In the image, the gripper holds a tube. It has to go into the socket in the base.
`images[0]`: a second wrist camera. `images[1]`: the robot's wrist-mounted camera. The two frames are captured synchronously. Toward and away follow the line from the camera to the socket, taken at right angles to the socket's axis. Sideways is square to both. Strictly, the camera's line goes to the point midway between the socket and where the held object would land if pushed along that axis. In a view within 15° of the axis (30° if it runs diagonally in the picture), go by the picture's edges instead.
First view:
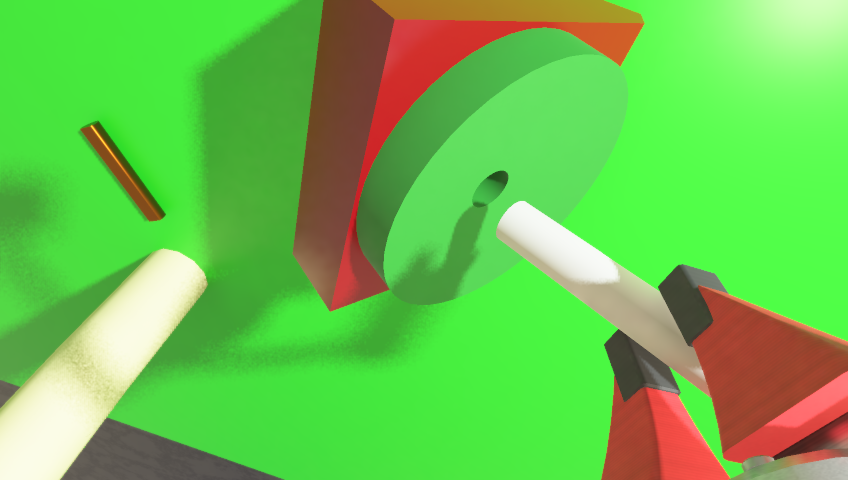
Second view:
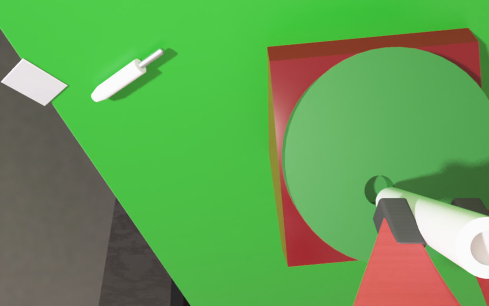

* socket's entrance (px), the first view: [490, 189]
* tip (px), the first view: [511, 220]
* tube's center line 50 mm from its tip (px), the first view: [650, 318]
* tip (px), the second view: [391, 202]
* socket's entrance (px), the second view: [379, 190]
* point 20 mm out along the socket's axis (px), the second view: [394, 196]
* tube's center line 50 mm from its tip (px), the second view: [427, 219]
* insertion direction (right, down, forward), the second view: [0.00, -0.05, 1.00]
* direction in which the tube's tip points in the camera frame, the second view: [0.13, 0.01, 0.99]
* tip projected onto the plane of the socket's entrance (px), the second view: [380, 197]
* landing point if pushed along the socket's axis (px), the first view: [482, 191]
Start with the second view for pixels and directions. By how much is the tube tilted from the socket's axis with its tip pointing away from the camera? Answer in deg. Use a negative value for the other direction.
+8
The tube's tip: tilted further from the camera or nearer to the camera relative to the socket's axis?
further
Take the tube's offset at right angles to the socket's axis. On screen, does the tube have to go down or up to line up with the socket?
Up
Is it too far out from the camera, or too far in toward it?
Too far out from the camera, 1.9 mm.
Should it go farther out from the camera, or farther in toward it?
Farther in toward the camera, 1.9 mm.
